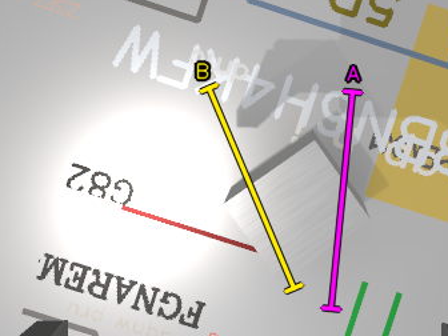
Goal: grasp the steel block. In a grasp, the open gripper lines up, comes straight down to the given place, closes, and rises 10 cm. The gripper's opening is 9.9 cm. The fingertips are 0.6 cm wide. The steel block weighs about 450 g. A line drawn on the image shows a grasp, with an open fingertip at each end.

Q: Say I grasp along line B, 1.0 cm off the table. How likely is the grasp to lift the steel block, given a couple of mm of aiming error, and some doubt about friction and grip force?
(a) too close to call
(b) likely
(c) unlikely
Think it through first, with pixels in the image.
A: Open fingertips: [208, 88] and [293, 288]
Way in: clear.
The fingers overlap it by 1.9 cm from their tips.
Width at the pads: 4.1 cm
Once gripped, the pads press on it head-on.
Weight: about 450 g
Center of mass: [297, 202], 1.9 cm horizontally from the middle of where it's gripped
The pads can hold that.
Answer: b
